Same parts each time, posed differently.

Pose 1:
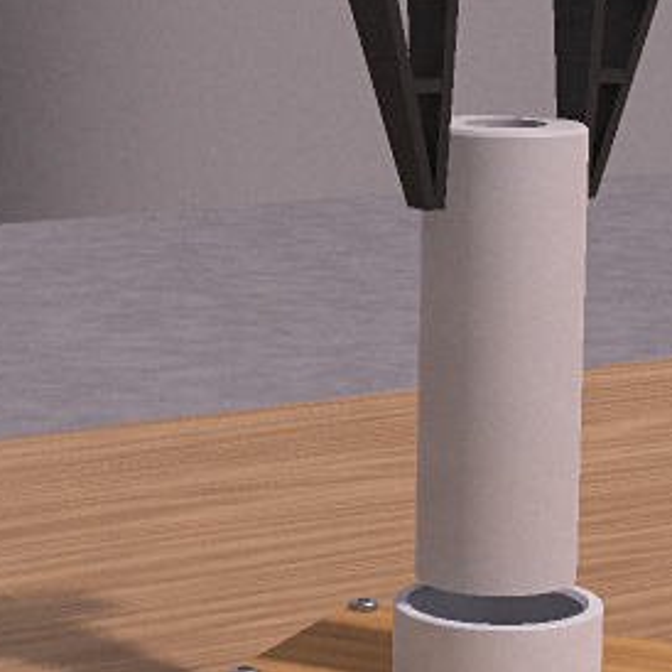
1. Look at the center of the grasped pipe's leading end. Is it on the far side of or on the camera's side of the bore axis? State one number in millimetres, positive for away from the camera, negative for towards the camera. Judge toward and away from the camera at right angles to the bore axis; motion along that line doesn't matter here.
4.7
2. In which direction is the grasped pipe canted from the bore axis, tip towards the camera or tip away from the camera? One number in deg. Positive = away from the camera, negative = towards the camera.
0
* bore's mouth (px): (497, 600)
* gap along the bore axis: 4.0 mm

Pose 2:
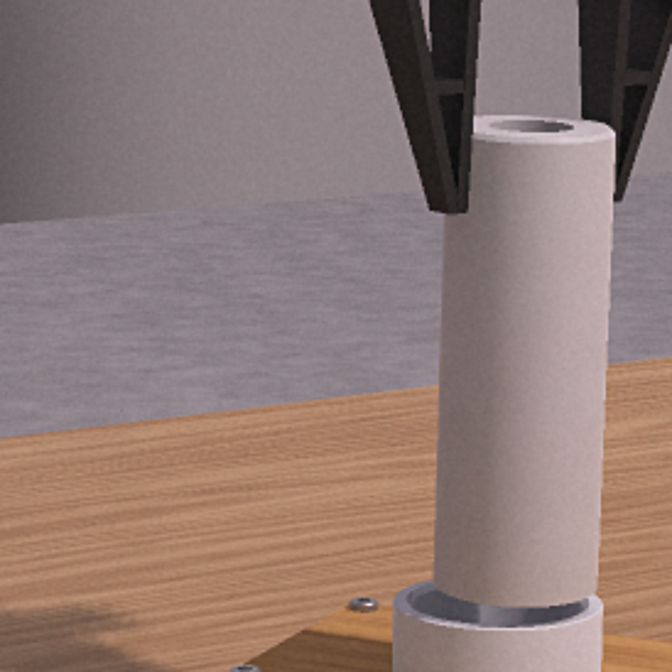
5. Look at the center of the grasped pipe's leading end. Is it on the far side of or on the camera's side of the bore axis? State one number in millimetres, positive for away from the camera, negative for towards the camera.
-4.9
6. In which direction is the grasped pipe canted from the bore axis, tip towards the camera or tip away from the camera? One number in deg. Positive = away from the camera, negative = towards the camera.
2
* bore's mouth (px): (497, 600)
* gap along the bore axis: 5.0 mm

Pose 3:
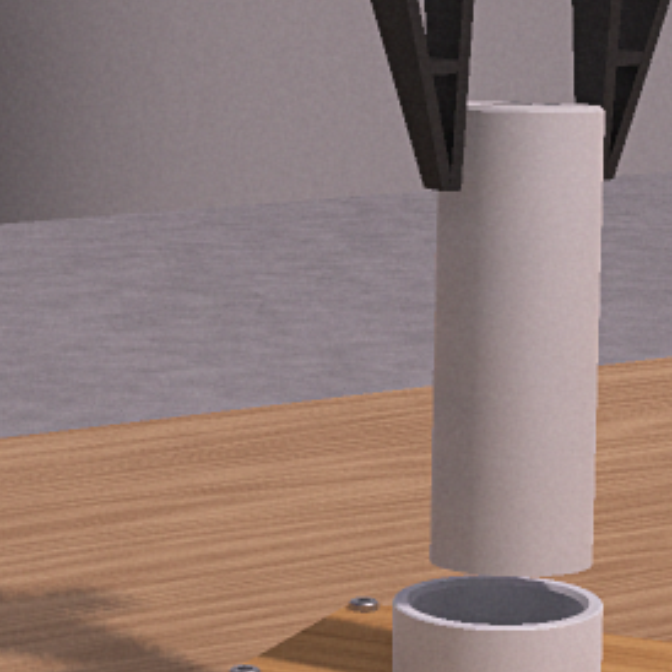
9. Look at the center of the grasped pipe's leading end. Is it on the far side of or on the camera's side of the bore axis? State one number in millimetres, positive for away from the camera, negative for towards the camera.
1.7
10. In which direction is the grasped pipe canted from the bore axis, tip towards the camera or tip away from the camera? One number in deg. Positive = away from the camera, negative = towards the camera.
-4
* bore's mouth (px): (497, 600)
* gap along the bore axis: 7.6 mm

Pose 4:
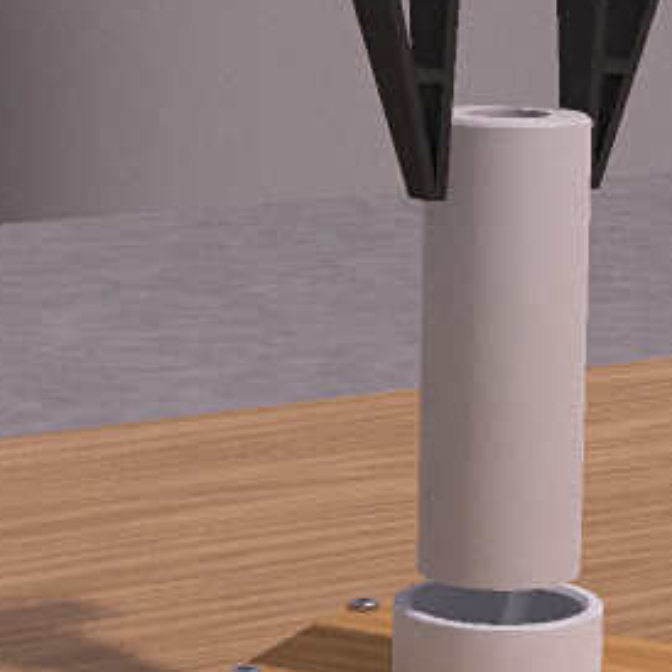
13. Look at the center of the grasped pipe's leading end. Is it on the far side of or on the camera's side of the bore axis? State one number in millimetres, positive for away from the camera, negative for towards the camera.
0.0
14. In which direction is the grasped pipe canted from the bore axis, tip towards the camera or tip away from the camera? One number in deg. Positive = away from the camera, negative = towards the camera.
0
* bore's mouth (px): (497, 600)
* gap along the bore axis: 6.4 mm

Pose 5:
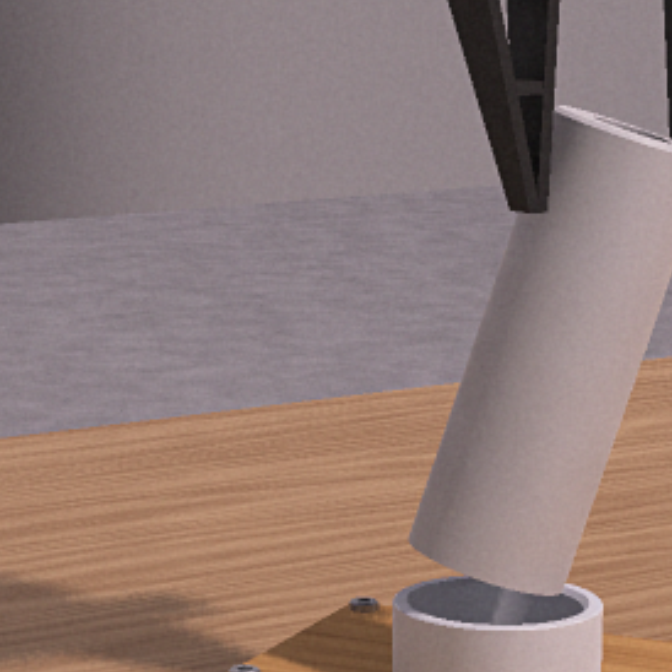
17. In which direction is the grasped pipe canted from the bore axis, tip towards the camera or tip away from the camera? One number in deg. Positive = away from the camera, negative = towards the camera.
-2
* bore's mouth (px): (497, 600)
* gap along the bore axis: 7.5 mm

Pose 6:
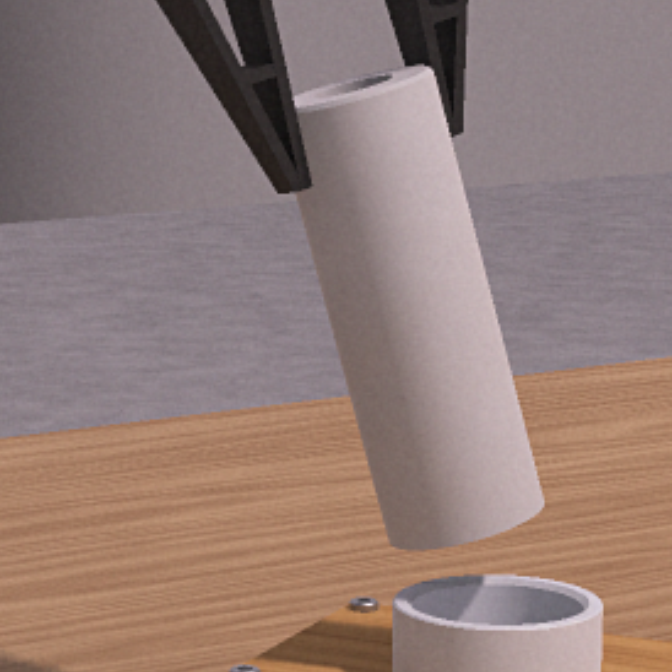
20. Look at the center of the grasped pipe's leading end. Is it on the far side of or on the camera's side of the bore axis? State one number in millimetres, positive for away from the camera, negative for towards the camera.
10.3
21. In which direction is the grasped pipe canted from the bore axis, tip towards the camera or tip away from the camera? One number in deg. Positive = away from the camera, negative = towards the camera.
2
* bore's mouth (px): (497, 600)
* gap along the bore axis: 13.8 mm

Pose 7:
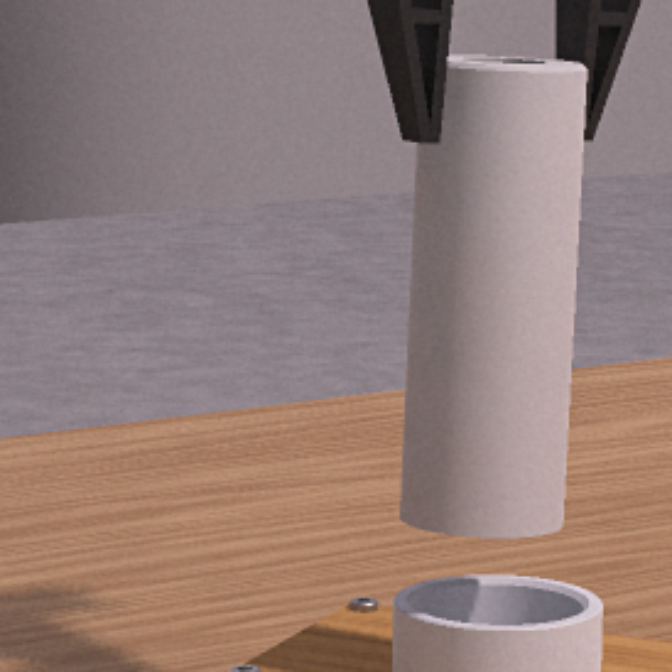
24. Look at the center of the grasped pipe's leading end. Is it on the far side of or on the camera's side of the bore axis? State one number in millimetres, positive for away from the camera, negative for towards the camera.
-0.7
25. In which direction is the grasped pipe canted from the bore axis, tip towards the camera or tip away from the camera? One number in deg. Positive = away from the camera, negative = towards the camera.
-2
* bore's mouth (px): (497, 600)
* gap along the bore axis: 16.6 mm

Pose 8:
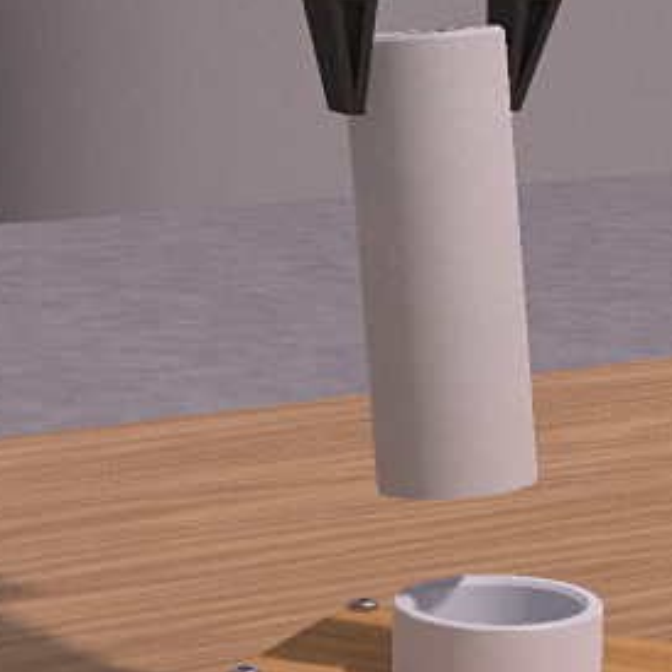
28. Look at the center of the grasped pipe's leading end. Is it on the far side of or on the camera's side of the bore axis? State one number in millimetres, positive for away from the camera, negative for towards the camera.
10.8
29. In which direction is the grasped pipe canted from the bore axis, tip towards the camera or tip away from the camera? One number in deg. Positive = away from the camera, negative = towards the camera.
-3
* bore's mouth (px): (497, 600)
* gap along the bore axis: 21.4 mm
